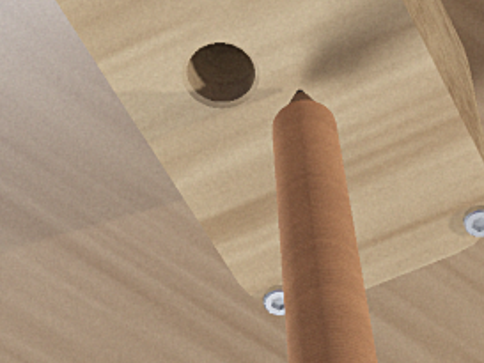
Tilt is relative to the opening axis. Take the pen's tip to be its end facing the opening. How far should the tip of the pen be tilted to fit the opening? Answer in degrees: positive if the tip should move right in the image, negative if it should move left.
+3.8°
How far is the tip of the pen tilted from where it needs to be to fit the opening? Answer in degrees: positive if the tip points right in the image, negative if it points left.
-3.8°
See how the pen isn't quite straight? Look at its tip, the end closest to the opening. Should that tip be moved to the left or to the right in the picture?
Right
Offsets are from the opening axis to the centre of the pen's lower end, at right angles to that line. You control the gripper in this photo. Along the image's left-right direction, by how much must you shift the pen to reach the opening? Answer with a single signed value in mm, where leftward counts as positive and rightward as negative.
+13.9 mm
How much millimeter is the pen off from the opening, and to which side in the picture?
13.9 mm to the right
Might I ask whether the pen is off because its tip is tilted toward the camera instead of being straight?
No
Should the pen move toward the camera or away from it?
toward
